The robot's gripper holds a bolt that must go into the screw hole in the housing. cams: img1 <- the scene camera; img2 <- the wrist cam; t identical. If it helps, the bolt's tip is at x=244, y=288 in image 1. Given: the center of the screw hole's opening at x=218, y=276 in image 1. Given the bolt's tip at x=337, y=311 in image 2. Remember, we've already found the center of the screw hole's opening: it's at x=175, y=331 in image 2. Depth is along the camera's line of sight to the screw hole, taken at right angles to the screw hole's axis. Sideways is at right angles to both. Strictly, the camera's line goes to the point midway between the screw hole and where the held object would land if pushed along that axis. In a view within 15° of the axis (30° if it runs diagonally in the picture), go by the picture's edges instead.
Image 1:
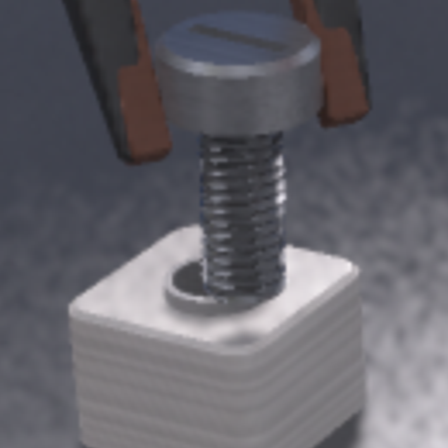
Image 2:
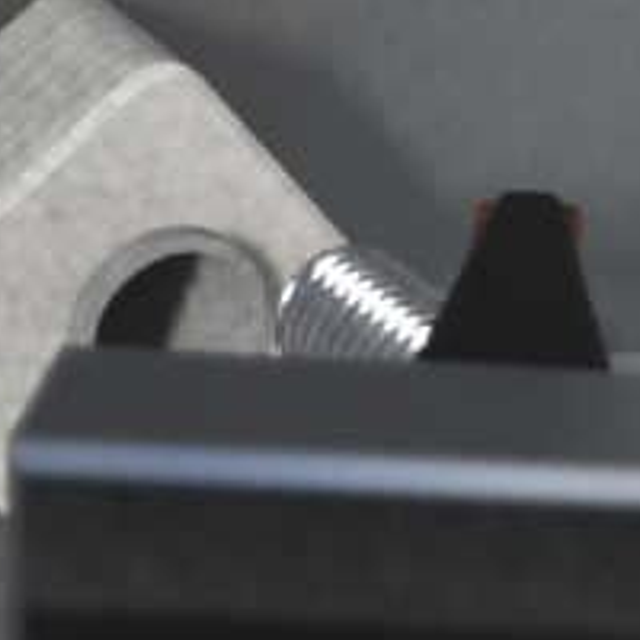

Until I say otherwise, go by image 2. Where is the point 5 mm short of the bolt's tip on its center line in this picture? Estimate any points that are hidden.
x=365, y=334
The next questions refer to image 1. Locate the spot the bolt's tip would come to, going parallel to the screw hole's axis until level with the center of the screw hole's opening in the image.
x=246, y=311
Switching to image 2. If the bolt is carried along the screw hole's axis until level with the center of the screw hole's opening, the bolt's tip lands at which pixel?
x=317, y=293
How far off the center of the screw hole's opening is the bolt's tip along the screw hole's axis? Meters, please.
0.0037 m
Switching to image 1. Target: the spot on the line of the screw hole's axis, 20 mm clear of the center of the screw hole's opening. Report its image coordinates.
x=207, y=152
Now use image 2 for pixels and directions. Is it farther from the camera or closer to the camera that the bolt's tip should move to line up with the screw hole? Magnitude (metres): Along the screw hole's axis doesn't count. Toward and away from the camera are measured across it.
Closer, 0.0075 m
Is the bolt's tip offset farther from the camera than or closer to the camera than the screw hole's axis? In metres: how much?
Farther, 0.0075 m
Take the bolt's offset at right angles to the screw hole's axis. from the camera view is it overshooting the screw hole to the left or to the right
to the right
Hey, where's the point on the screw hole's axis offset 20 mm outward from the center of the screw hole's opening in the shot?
x=283, y=451
